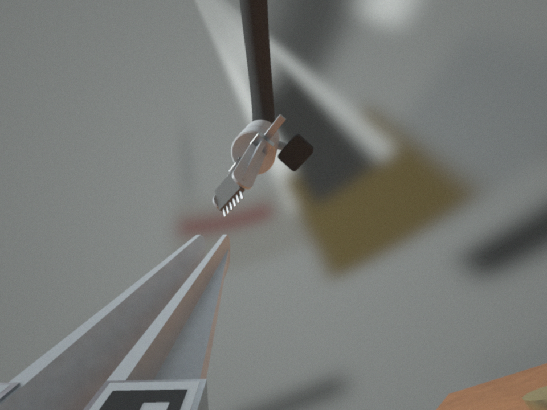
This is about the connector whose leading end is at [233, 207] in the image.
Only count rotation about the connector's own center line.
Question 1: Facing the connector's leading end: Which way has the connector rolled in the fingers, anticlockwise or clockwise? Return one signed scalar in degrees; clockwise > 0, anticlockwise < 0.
3
